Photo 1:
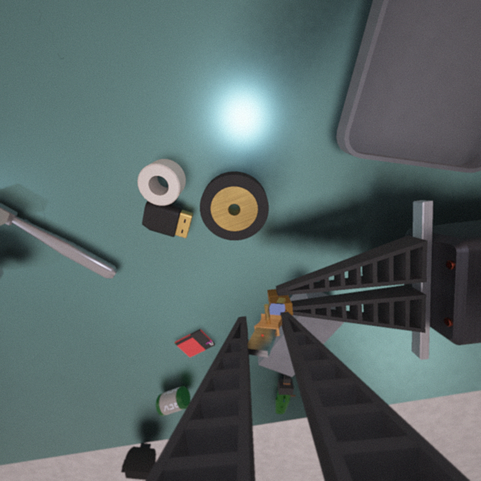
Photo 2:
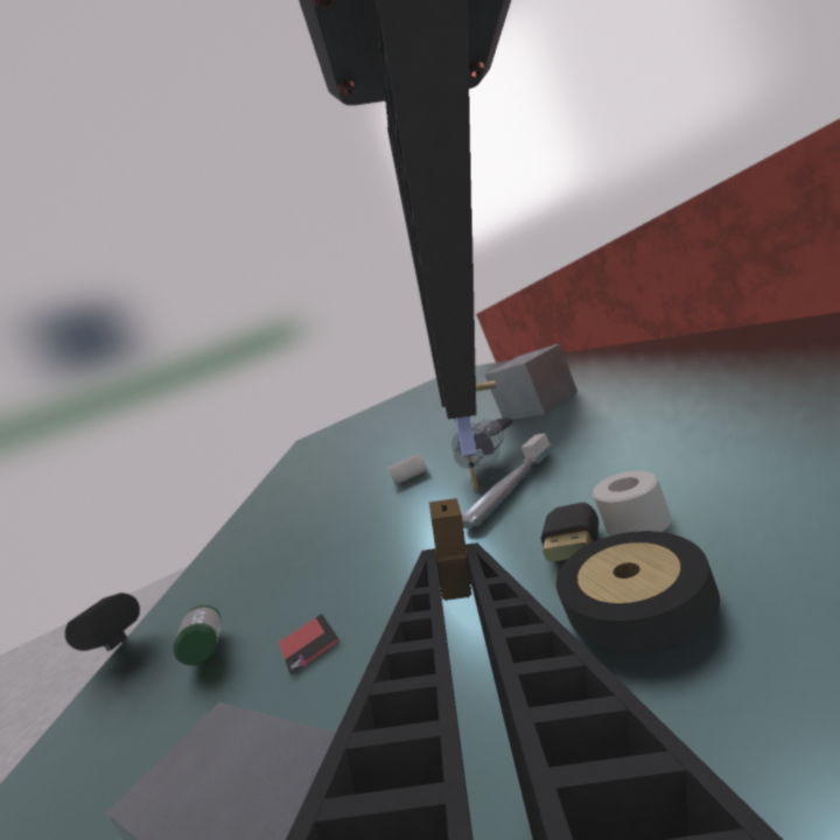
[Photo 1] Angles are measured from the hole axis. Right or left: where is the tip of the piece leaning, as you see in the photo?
right
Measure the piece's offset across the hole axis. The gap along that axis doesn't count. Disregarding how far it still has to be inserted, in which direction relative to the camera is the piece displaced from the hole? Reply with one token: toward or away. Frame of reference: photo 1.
toward
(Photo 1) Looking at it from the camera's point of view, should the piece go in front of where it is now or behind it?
behind
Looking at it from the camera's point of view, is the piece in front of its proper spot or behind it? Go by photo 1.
front
